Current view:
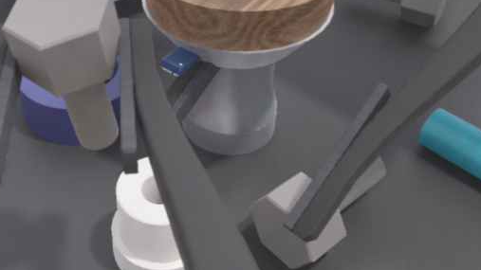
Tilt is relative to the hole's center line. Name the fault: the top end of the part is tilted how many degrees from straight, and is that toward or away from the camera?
7 degrees toward the camera

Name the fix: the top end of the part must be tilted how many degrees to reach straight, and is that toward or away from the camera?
7 degrees away from the camera

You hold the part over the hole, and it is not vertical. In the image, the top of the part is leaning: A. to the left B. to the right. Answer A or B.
A

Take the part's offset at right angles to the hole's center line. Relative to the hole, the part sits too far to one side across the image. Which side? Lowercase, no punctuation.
left
